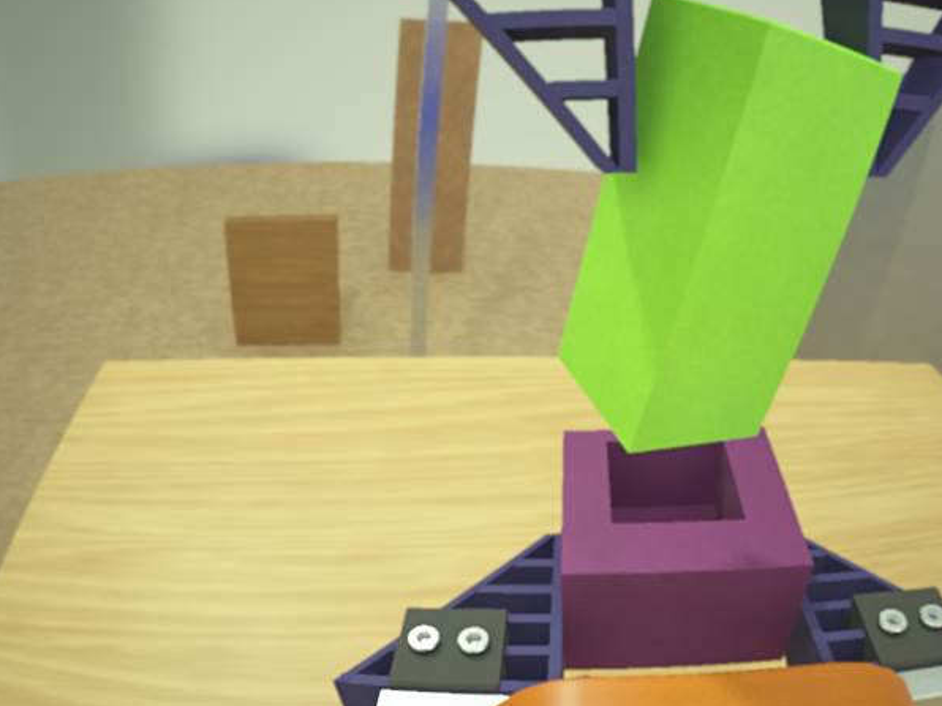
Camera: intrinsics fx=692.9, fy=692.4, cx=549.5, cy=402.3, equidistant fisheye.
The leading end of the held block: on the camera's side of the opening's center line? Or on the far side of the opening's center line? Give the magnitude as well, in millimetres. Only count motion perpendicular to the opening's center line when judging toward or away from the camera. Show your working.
Tip at (655, 398), opening at (672, 478)
Gap along the axis ≈ 27.6 mm
Pushed straight in, it lands at (646, 537)
Its miss has a component of 60.8 px towards the camera
Scale that way ≈ 3.84 px/mm
Offset = 60.8 / 3.84 = 15.8 mm
Answer: 15.8 mm to the camera's side
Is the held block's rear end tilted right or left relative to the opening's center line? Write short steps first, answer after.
Tip at (655, 398)
50 mm back along its center line: (772, 45)
If it were straight, that would be at (666, 27)
The difference has a component of 108.0 px right
At about 8.75 px/mm, that's 108.0 / 8.75 = 12.3 mm
Its rear end leans asin(12.3 / 50) = 14° that way, so its tip points left
Answer: right
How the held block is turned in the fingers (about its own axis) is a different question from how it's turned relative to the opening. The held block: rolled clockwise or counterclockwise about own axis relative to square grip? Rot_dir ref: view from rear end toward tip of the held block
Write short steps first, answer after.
Across its tip, its midline runs from (589, 403) to (714, 393)
Square in the fingers, that would run from (582, 386) to (725, 409)
So it's rolled about 21° counterclockwise
Answer: counterclockwise
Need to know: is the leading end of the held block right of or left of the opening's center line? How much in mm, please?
3.5 mm left
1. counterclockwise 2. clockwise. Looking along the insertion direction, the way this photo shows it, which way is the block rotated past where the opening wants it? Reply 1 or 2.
1
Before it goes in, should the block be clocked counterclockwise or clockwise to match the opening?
clockwise
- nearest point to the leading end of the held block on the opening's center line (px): (682, 345)
